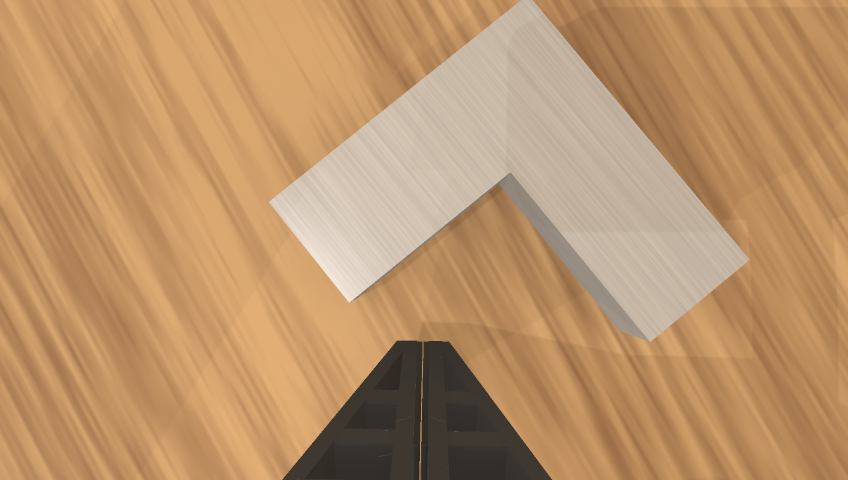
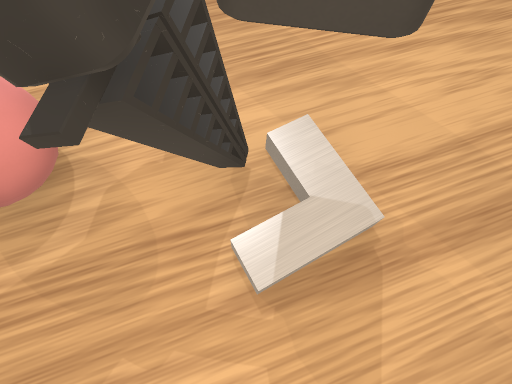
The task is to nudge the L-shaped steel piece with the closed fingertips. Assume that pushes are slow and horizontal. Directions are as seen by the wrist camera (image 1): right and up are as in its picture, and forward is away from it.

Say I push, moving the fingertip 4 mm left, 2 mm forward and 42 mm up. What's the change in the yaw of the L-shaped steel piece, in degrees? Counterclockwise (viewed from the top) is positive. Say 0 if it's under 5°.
-28

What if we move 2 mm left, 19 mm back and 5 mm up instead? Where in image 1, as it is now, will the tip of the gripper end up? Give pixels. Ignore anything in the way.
(412, 370)

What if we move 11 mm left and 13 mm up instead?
(371, 311)
